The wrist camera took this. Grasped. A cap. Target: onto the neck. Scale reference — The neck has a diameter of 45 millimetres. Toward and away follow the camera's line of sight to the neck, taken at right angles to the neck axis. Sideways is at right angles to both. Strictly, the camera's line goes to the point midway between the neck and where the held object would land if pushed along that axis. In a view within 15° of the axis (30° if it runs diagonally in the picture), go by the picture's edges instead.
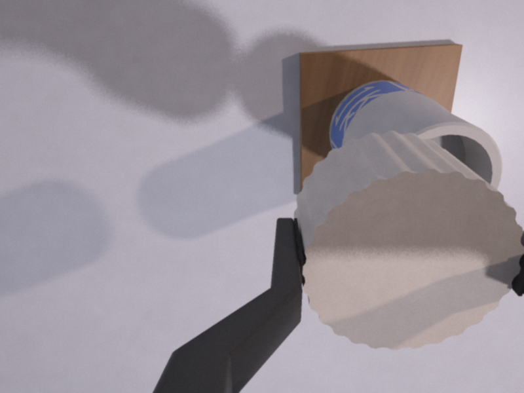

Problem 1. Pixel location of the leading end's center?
(379, 214)
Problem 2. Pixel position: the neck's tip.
(440, 185)
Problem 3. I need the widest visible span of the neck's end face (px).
131 px
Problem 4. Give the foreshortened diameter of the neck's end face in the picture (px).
102 px
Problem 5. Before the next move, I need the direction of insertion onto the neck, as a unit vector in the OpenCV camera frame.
[-0.07, -0.44, 0.89]
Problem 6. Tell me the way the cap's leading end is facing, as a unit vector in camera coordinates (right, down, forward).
[0.00, -0.44, 0.90]
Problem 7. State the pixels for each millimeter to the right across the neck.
3.0
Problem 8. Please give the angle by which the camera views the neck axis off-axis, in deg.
37.1°
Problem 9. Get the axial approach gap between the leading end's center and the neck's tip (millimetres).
21 mm
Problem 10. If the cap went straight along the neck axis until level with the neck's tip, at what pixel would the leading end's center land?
(359, 184)
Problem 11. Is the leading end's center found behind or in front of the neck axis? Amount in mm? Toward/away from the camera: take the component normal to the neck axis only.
in front, 21 mm
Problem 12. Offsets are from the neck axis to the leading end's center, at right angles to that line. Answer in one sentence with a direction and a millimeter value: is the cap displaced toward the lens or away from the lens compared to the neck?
It is displaced 21 mm toward the lens.
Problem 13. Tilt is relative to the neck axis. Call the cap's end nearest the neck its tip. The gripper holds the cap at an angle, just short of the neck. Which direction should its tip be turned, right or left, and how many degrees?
Left, 2.5 degrees
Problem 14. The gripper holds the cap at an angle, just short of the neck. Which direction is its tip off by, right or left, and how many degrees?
Right, 2.5 degrees
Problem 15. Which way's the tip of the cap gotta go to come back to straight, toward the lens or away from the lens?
Toward
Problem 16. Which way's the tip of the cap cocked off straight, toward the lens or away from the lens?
Away
